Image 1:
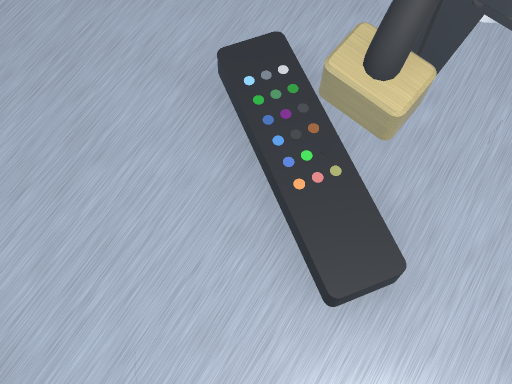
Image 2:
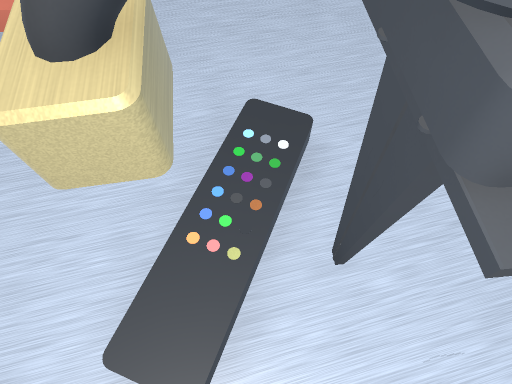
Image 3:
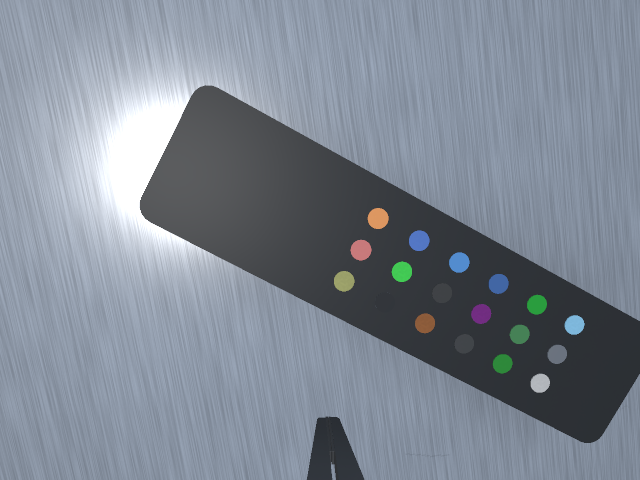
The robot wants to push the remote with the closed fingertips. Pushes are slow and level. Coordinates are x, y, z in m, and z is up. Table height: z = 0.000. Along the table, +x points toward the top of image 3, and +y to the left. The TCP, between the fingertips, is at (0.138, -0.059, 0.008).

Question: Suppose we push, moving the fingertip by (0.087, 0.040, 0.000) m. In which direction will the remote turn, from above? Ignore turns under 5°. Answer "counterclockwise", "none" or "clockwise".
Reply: clockwise

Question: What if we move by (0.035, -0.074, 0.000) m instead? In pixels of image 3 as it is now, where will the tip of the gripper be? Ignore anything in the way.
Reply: (519, 329)

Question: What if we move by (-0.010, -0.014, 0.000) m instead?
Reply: (362, 445)

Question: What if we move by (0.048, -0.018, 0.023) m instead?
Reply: (390, 317)

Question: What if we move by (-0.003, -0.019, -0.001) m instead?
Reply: (376, 425)

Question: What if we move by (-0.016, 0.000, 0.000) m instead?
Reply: (327, 460)
